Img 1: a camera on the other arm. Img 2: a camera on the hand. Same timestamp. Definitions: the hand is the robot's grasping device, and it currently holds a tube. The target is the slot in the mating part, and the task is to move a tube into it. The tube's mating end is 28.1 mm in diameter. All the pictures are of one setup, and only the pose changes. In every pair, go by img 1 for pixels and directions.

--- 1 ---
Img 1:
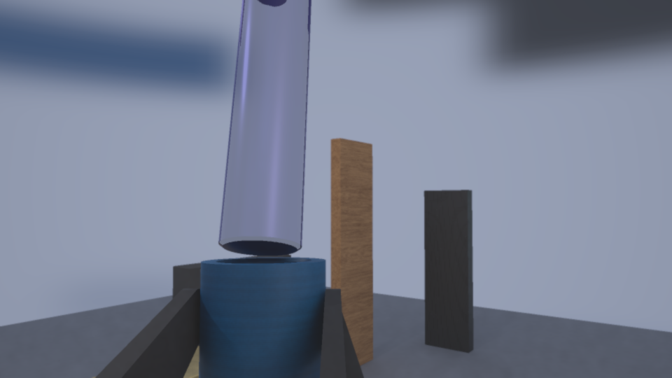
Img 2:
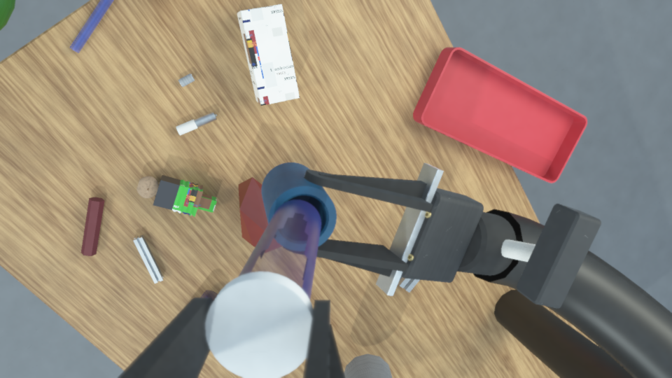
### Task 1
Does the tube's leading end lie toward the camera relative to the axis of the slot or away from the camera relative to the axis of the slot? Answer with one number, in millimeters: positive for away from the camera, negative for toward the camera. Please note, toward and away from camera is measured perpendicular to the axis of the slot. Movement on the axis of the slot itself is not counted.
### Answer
3.9

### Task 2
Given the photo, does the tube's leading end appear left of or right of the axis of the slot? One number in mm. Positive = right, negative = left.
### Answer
-1.4

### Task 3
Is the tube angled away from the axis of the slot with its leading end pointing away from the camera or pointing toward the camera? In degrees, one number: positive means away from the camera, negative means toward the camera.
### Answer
-14

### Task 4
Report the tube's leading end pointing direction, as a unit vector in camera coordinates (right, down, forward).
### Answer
[-0.01, 0.94, -0.33]

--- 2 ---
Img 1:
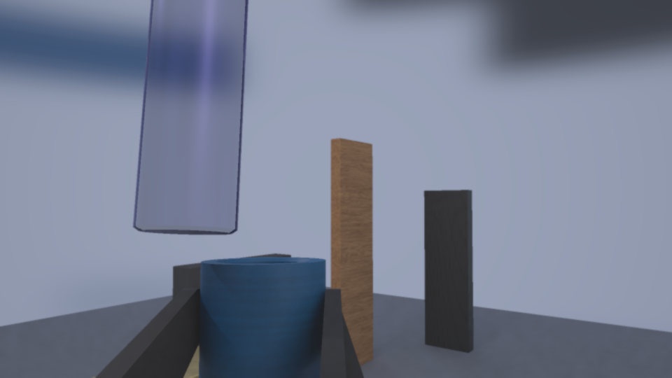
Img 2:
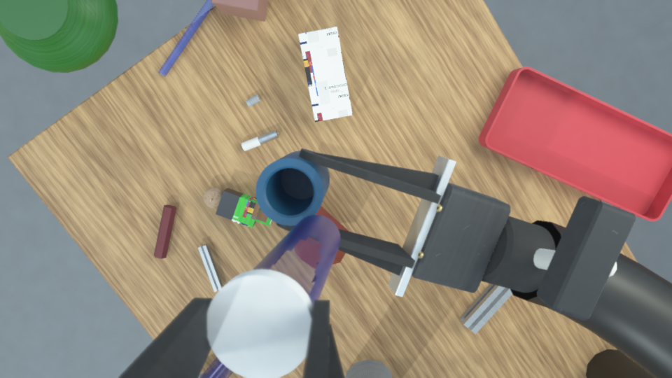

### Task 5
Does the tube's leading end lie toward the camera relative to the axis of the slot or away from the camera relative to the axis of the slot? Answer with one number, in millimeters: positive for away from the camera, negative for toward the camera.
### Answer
-19.8

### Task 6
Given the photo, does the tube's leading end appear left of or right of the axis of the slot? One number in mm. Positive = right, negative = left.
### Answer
-23.3

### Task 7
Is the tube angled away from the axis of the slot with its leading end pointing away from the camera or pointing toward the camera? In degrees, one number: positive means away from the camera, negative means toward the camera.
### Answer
-3

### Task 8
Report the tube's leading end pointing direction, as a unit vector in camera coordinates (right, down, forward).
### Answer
[-0.02, 0.99, -0.15]

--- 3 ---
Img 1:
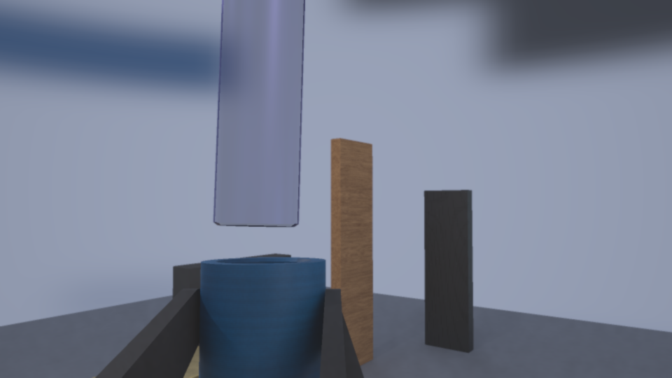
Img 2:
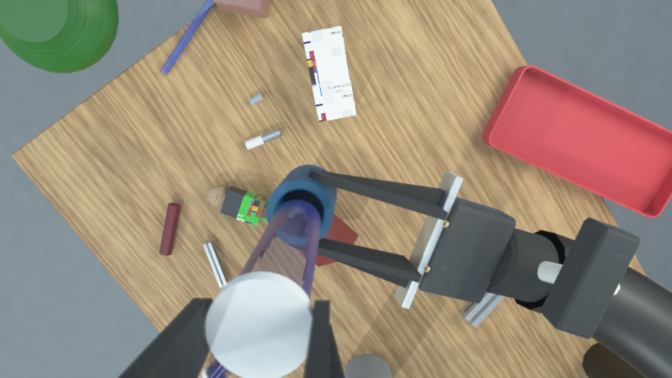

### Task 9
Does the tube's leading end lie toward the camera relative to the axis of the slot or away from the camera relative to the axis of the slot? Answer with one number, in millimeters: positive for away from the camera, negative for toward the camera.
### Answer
-0.4

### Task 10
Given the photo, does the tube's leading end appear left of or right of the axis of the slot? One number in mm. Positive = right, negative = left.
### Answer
-2.7

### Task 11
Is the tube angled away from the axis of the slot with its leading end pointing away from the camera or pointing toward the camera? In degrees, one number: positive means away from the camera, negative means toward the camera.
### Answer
2

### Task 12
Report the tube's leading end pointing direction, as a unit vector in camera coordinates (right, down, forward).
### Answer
[-0.02, 1.00, -0.06]

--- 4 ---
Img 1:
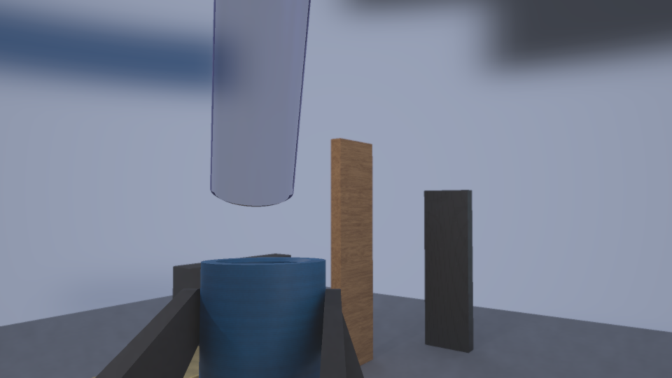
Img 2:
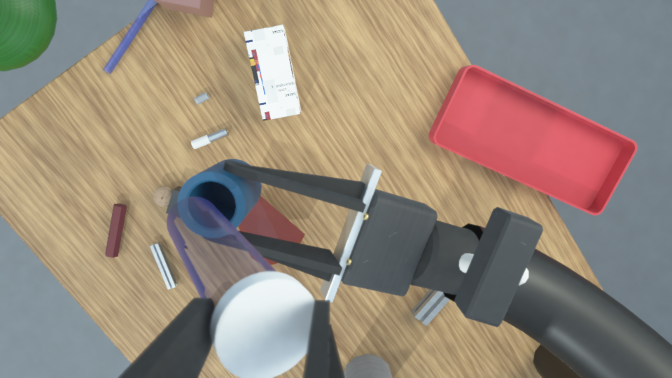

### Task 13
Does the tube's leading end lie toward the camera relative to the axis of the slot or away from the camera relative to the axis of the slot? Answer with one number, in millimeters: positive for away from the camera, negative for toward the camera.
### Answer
3.4

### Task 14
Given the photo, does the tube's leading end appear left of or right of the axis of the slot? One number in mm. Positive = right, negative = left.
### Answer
-4.2

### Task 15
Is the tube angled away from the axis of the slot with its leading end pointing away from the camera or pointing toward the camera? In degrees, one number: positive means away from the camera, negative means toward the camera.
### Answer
27

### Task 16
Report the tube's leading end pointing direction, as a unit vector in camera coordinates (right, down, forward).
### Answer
[-0.11, 0.93, 0.36]

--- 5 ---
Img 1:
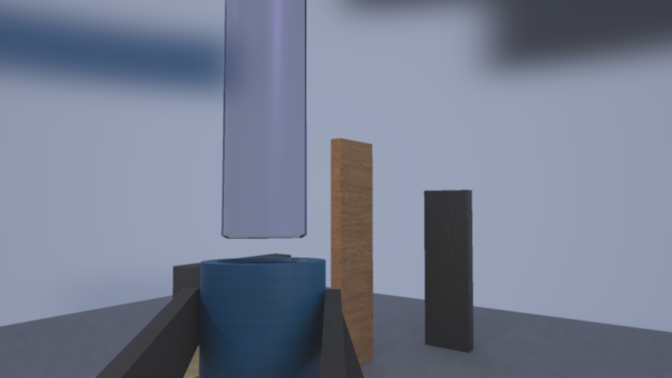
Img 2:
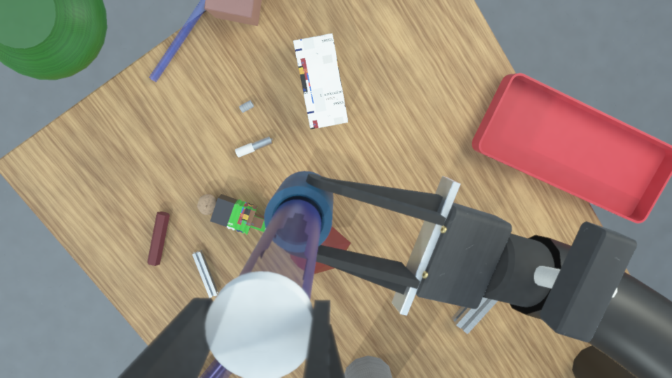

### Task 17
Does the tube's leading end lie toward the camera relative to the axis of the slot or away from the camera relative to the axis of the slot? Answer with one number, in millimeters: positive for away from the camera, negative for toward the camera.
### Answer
0.0

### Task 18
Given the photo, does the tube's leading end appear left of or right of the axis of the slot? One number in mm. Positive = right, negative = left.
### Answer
0.0

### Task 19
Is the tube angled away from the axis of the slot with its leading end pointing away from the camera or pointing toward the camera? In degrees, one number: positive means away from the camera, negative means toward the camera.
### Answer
0

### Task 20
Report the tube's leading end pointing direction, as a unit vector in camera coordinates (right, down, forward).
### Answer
[0.01, 1.00, -0.09]
